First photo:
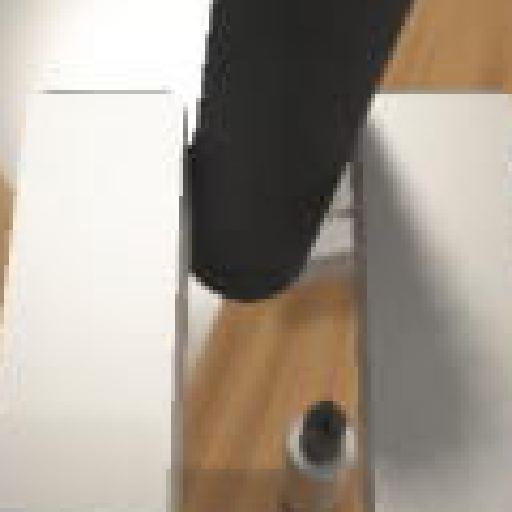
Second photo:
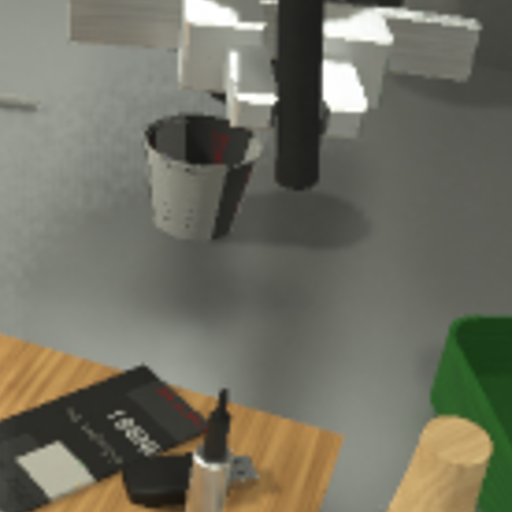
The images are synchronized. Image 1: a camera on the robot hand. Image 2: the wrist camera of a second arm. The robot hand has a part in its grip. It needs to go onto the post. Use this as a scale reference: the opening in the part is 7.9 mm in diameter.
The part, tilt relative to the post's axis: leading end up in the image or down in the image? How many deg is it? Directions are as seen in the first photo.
0°
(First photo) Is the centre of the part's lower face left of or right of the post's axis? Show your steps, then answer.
Leading end at (244, 242), post at (328, 407)
Gap along the axis ≈ 64.8 mm
Pushed straight on, it lands at (255, 422)
Its miss has a component of 72.8 px left
Scale that way ≈ 7.35 px/mm
Offset = 72.8 / 7.35 = 9.9 mm
Final answer: left
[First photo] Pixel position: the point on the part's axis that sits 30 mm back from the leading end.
(297, 44)
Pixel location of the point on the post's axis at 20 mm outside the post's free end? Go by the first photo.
(336, 367)
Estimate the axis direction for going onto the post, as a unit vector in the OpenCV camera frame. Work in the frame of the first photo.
[0.00, 0.50, 0.87]
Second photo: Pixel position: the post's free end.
(224, 390)
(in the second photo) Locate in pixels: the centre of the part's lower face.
(296, 180)
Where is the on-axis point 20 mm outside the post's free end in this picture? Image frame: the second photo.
(234, 331)
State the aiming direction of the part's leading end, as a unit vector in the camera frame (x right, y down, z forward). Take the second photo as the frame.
[0.06, 0.82, 0.58]
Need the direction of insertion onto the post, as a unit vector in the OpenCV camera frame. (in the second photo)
[-0.06, 0.81, 0.58]
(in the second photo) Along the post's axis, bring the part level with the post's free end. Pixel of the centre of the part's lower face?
(259, 387)
